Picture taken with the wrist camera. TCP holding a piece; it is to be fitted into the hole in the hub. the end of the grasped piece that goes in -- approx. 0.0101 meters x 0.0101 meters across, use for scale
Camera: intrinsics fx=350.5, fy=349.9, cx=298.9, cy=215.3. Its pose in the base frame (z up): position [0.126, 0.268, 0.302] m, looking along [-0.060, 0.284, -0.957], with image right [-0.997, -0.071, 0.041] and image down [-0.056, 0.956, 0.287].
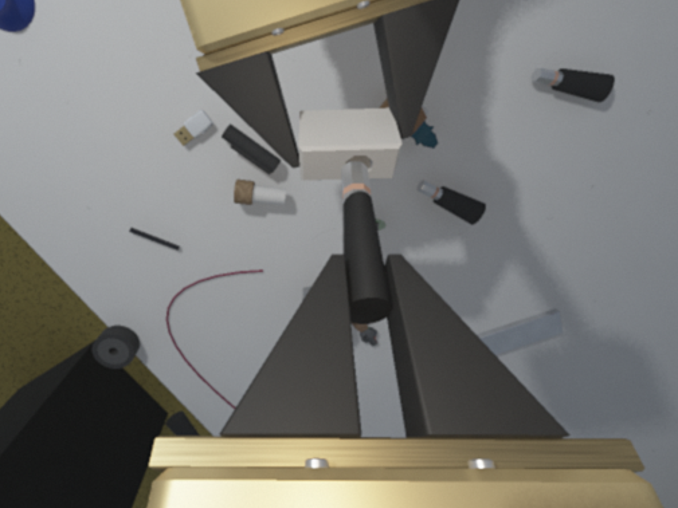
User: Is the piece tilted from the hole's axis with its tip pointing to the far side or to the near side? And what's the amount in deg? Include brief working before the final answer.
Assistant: If it were straight, the piece would be seen about 43° from end-on
It's seen about 46° from end-on
Its tail end leans 46 - 43 = 3° to the far side, so its tip points to the near side
Answer: Near side, 3°
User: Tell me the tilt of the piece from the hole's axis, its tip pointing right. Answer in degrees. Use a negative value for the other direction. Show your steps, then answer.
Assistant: Tip at [354, 169]
50 mm back along its center line: [364, 282]
If it were straight, that would be at [369, 277]
The difference has a component of 6.0 px left
At about 3.2 px/mm, that's 6.0 / 3.2 = 1.9 mm
Its tail end leans asin(1.9 / 50) = 2° that way, so its tip points right
Answer: 2
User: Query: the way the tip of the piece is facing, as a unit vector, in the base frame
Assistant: [-0.02, -0.60, -0.80]
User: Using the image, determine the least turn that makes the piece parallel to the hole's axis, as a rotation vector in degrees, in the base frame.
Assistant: [4, -1, 1]
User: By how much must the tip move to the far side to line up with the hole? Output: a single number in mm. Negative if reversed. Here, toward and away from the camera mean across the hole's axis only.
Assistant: 6.6
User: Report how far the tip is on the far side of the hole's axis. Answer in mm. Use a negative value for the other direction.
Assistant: -6.6
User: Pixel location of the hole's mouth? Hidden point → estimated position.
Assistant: [358, 165]
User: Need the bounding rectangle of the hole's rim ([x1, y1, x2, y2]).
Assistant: [345, 155, 372, 175]
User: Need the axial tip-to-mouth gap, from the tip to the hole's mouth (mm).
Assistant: 9.2 mm
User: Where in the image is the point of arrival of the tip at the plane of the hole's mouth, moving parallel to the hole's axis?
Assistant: [352, 155]
